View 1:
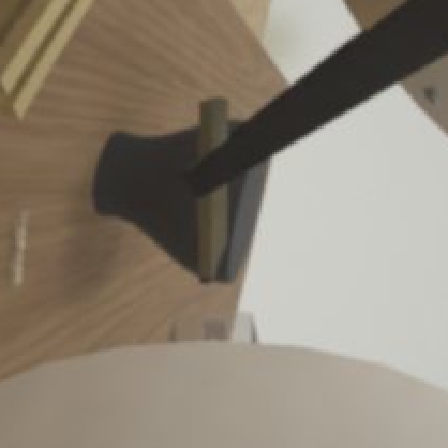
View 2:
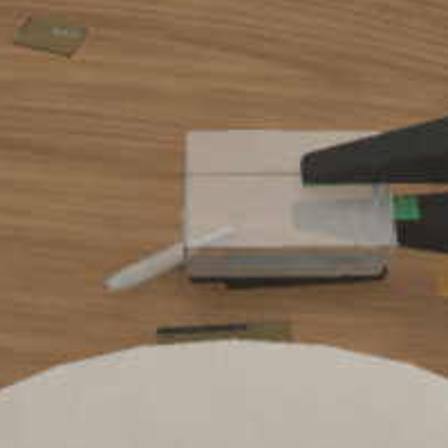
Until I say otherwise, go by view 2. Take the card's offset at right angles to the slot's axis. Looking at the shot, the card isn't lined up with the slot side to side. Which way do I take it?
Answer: Right

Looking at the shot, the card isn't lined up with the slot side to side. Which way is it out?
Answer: Left

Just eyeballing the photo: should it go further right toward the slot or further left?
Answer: It should go further right.

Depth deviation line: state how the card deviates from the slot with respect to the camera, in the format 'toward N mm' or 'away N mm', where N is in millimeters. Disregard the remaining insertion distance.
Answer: toward 0.6 mm

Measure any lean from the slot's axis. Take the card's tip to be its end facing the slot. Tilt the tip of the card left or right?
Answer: Right
